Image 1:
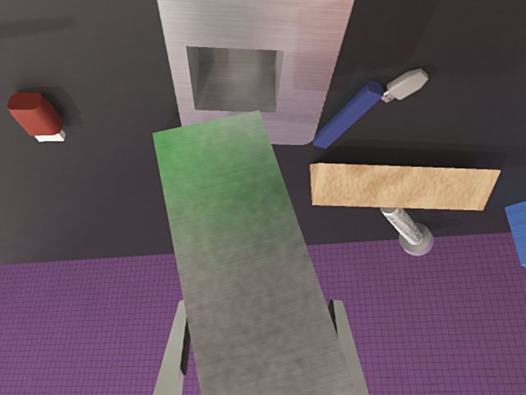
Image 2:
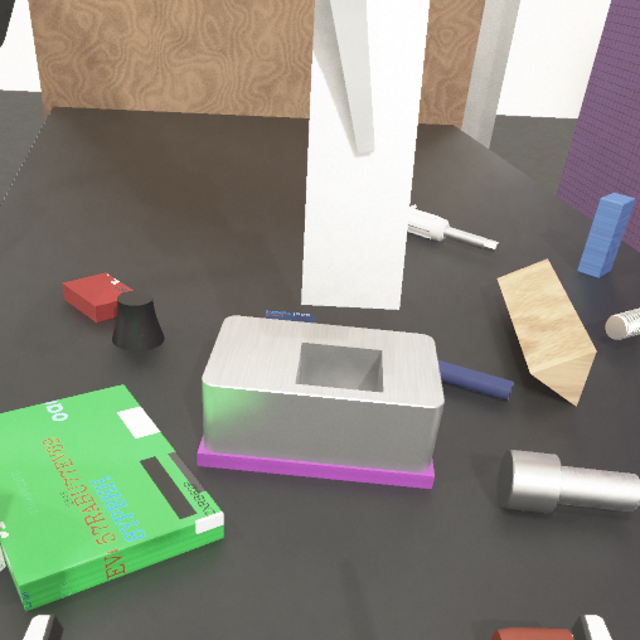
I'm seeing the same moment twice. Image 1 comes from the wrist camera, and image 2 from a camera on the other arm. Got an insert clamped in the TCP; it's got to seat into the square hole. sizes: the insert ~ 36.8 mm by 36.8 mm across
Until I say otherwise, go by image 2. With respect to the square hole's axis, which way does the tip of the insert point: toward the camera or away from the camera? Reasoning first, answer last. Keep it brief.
If it were straight, the insert would be seen about 66° from end-on
It's seen about 81° from end-on
Its rear end leans 81 - 66 = 15° away from the camera, so its tip points toward the camera
Answer: Toward

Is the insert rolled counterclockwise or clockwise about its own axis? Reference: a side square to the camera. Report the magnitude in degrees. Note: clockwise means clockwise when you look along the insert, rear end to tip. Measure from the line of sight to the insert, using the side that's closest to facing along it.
4° counterclockwise

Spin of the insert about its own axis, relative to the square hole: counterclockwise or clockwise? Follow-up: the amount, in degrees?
3° counterclockwise

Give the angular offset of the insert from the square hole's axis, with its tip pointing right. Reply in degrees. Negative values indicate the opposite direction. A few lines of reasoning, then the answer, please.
Tip at [347, 299]
50 mm back along its center line: [357, 163]
If it were straight, that would be at [362, 168]
The difference has a component of 6.1 px left
At about 2.75 px/mm, that's 6.1 / 2.75 = 2.2 mm
Its rear end leans asin(2.2 / 50) = 3° that way, so its tip points right
Answer: 3

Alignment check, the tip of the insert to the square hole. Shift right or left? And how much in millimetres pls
0.2 mm right

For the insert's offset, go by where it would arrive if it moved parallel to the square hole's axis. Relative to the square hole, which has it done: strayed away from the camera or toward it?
toward

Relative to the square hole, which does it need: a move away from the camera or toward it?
away

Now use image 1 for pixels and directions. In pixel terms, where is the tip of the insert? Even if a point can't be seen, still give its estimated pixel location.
[212, 152]

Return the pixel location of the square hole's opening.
[235, 83]

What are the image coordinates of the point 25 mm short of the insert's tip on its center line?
[227, 209]

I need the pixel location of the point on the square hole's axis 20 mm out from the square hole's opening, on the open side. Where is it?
[233, 121]

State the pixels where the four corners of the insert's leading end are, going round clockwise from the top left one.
[152, 133], [259, 110], [259, 167], [173, 187]

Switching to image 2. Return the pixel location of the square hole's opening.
[340, 366]

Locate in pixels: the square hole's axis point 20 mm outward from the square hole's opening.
[345, 324]

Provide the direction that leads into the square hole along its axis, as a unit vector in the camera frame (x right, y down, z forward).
[-0.08, 0.80, 0.60]

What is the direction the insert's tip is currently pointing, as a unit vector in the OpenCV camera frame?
[-0.05, 0.93, 0.37]

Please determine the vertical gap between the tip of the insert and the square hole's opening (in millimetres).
34.8

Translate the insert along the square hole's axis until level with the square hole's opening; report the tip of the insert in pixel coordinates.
[339, 374]

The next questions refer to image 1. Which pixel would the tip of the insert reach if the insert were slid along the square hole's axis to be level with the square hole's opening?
[217, 81]
